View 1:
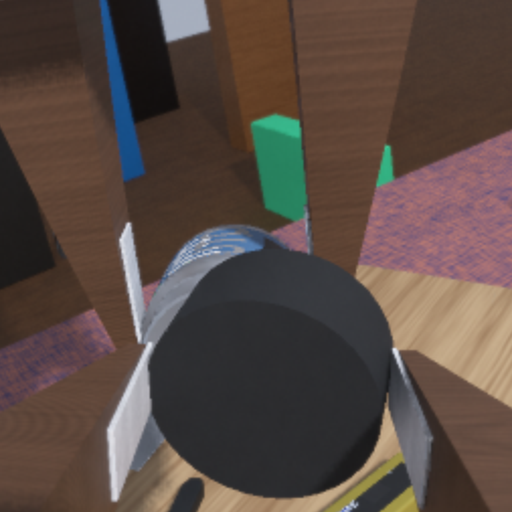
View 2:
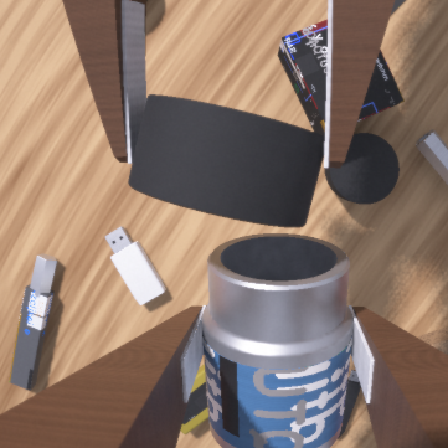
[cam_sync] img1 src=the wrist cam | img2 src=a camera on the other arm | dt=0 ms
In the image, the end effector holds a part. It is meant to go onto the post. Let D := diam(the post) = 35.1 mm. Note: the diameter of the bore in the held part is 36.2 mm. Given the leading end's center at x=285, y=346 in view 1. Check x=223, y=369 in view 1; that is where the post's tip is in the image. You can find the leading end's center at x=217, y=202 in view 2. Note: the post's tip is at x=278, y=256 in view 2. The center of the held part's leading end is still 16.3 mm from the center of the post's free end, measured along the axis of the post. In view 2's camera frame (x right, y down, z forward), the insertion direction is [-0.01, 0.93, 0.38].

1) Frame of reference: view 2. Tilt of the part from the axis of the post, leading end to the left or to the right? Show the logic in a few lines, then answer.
Leading end at x=217, y=202
10 mm back along its center line: x=228, y=157
If it were straight, that would be at x=216, y=157
The difference has a component of 11.5 px to the right
At about 4.69 px/mm, that's 11.5 / 4.69 = 2.5 mm
Its rear end leans asin(2.5 / 10) = 14° that way, so its leading end points to the left
Answer: Left

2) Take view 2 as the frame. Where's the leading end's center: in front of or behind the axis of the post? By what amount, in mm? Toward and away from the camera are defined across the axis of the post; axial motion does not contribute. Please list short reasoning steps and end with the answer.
View 2: leading end at x=217, y=202, post at x=278, y=256
View 1: leading end at x=285, y=346, post at x=223, y=369
Let g be the gap along the axis, d the offset away from view 2's camera, and s the offset to the right in view 2
s ≈ -14.1 mm
In view 2 it looks 11.4 mm out along the axis: 0.93 g + 0.38 d + 0.02 s = 11.4
In view 1 it looks -5.9 mm out along the axis: 0.38 g + 0.87 d + 0.3 s = -5.9
Solving: g = 16.2 mm, d = -9.0 mm
Answer: 9.0 mm in front

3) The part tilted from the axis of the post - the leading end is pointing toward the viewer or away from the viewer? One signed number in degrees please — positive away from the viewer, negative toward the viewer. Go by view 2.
-10
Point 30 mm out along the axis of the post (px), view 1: x=211, y=433
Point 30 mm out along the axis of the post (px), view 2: x=280, y=133
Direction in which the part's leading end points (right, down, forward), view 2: [-0.25, 0.95, 0.20]
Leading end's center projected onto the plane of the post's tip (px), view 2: x=219, y=271
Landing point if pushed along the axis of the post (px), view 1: x=285, y=318
